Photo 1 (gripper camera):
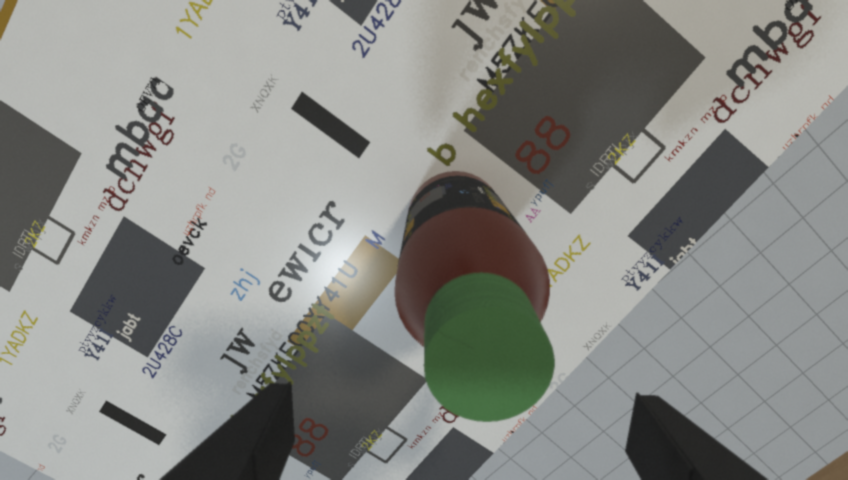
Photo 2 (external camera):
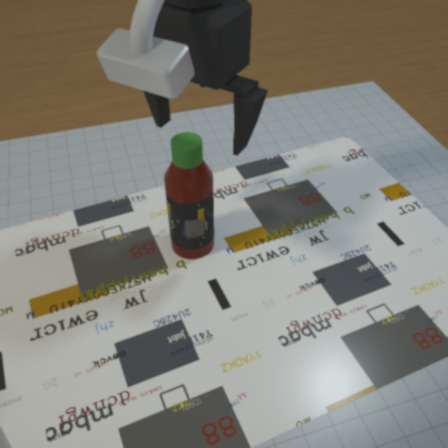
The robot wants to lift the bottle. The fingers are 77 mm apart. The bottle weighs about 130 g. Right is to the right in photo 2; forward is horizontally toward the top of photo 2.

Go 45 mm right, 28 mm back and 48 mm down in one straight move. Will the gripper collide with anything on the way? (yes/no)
yes
